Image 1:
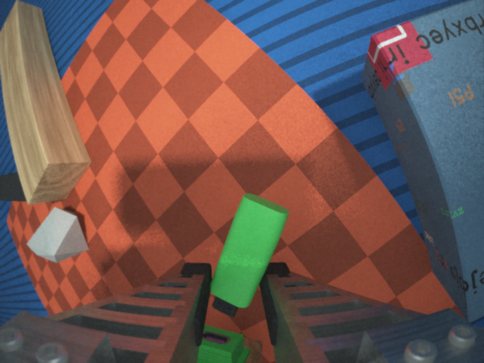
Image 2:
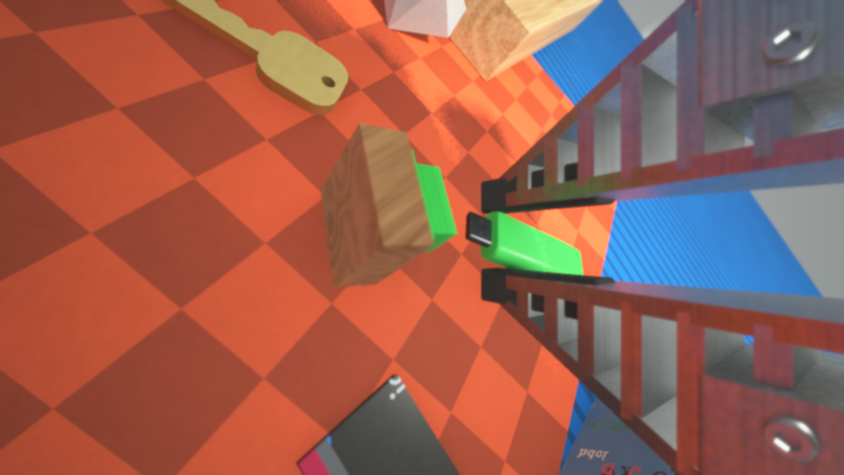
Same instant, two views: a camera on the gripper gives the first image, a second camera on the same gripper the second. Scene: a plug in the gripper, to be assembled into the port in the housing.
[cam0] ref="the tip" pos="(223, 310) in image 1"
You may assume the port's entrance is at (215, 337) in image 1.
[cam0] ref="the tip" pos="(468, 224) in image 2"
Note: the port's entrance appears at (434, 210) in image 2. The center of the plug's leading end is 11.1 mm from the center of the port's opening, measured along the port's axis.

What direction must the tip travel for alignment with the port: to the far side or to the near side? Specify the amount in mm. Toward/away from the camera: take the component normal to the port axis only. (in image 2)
Near side, 0.4 mm
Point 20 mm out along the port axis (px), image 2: (494, 214)
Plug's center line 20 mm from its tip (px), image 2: (524, 249)

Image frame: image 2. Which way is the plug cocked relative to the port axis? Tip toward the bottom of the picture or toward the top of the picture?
Up
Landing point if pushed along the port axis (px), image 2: (432, 223)

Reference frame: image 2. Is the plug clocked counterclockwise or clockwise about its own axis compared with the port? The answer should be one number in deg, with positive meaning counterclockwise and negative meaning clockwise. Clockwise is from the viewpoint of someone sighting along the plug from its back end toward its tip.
2
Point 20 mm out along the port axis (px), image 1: (212, 288)

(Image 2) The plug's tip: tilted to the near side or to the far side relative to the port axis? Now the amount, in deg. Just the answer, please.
Far side, 10°

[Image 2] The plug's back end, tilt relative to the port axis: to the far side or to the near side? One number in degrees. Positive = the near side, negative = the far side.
10
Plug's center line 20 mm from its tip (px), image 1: (242, 263)

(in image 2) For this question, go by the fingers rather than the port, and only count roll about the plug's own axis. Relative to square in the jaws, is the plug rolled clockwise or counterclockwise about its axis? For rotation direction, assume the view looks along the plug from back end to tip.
Clockwise

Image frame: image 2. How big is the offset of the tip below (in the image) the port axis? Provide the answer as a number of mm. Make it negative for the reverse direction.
3.1

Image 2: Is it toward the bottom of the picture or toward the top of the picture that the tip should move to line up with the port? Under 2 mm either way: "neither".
Up
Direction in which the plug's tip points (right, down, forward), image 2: [-0.85, -0.32, -0.41]
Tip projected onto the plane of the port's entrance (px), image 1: (224, 336)
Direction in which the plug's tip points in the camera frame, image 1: [-0.32, 0.92, 0.21]

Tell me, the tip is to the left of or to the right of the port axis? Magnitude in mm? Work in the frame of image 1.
Right, 3.1 mm

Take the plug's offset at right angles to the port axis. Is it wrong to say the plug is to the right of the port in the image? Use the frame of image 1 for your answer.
No

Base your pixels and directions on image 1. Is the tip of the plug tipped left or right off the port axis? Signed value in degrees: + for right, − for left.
-18
